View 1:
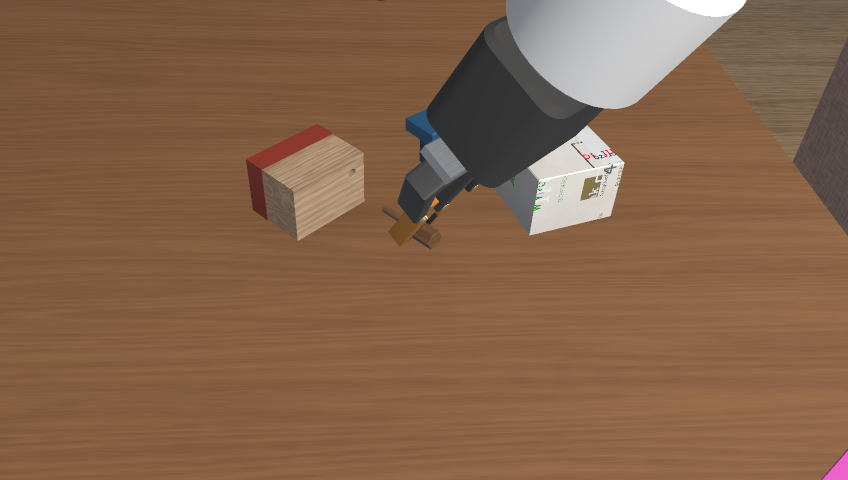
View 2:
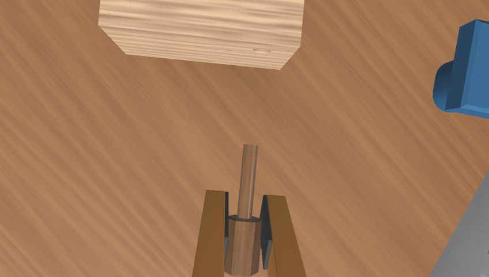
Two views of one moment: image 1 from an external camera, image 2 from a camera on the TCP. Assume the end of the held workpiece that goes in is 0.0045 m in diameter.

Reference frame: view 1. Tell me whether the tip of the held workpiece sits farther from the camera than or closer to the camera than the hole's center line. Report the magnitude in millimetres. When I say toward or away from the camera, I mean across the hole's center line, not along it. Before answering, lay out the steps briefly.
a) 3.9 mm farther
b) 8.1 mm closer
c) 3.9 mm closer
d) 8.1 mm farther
View 1: tip at [384, 208], hole at [352, 173]
View 2: tip at [250, 144], hole at [261, 50]
Let g be the gap along the axis, d the offset away from view 1's camera, and s the offset downward in view 1
s ≈ 7.2 mm
In view 1 it looks 25.9 mm out along the axis: 0.8 g + 0.6 d - 0.01 s = 25.9
In view 2 it looks -0.9 mm across the axis (right is positive): 0.6 d - 0.8 s = -0.9
Solving: g = 26.4 mm, d = 8.1 mm
Final answer: d
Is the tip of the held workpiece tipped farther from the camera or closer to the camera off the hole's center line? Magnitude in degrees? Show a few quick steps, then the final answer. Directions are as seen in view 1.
If it were straight, the held workpiece would be seen about 57° from end-on
It's seen about 57° from end-on
Its rear end leans 57 - 57 = 0°
Final answer: 0 degrees
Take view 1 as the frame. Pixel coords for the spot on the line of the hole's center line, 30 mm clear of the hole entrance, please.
[389, 196]
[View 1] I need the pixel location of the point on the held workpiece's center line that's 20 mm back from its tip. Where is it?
[410, 224]
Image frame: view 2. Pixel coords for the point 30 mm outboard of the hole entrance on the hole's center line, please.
[252, 158]
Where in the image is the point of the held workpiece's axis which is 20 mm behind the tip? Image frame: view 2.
[244, 210]
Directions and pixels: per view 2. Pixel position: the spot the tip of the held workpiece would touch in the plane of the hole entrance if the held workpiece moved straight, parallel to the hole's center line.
[258, 58]
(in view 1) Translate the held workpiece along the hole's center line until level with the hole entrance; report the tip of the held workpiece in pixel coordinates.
[352, 188]
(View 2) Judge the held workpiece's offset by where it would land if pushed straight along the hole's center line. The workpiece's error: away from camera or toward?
Away from the camera.
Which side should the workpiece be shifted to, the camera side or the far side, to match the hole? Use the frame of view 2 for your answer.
The camera side, 10.9 mm.
